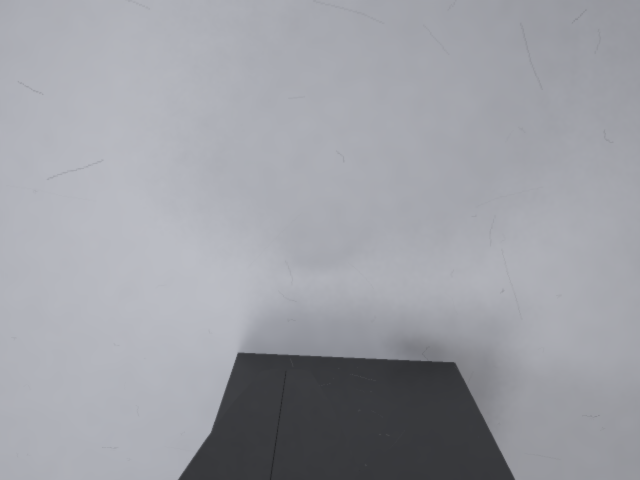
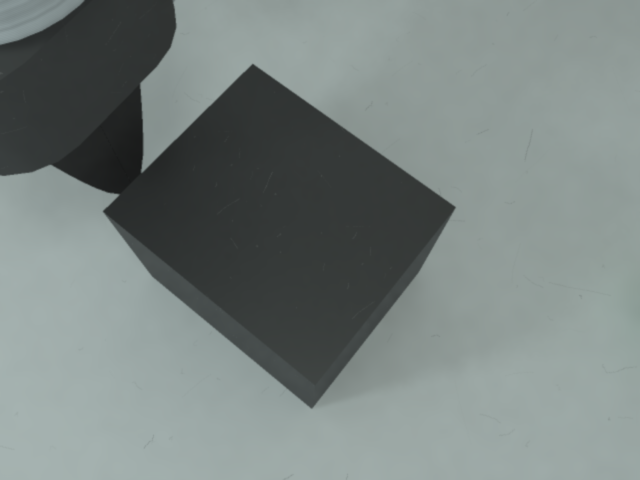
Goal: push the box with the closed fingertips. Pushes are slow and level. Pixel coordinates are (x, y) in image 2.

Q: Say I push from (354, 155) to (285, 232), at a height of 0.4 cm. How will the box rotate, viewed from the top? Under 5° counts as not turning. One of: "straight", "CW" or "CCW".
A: CCW
